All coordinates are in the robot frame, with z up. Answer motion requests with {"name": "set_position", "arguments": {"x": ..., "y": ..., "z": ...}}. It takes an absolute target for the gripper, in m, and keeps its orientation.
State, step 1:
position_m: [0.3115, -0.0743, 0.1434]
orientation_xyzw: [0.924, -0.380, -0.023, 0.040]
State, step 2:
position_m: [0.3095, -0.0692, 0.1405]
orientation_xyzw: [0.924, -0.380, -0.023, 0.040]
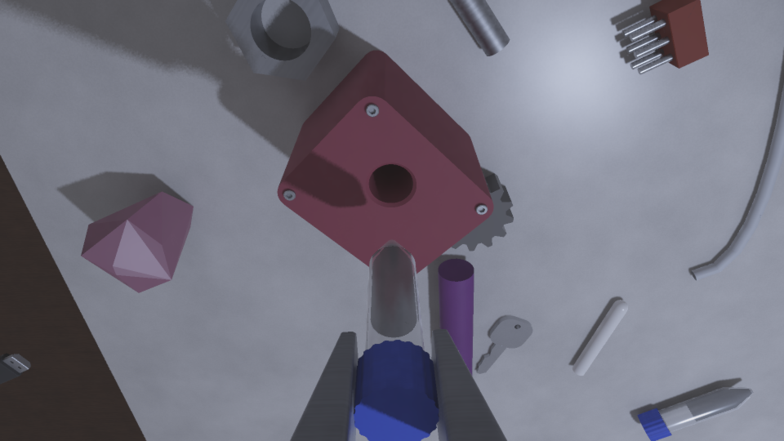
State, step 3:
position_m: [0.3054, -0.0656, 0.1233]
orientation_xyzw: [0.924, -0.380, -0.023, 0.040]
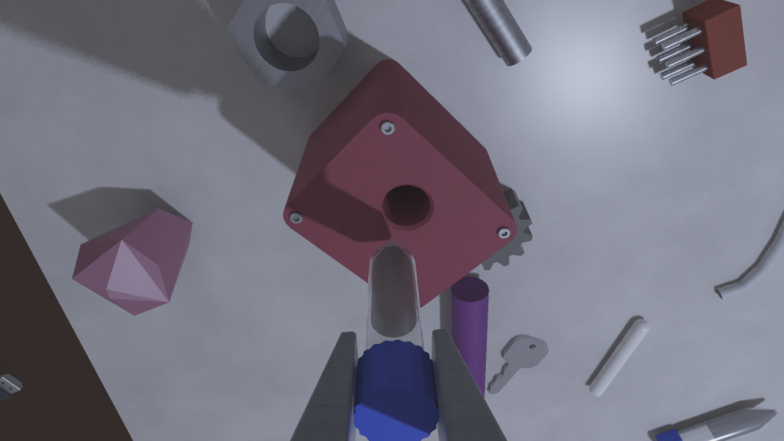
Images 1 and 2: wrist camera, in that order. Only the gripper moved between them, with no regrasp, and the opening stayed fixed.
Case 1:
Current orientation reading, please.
[0.924, -0.380, -0.023, 0.040]

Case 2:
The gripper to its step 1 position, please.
{"name": "set_position", "arguments": {"x": 0.3115, "y": -0.0743, "z": 0.1434}}

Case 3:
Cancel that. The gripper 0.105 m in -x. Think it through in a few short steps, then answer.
Now at [0.3054, -0.0656, 0.1233]
Move by [-0.1050, 0.0000, 0.0000]
x: 0.3054 - 0.1050 = 0.2004
y: -0.0656 + 0.0000 = -0.0656
z: 0.1233 + 0.0000 = 0.1233
So: {"name": "set_position", "arguments": {"x": 0.2004, "y": -0.0656, "z": 0.1233}}
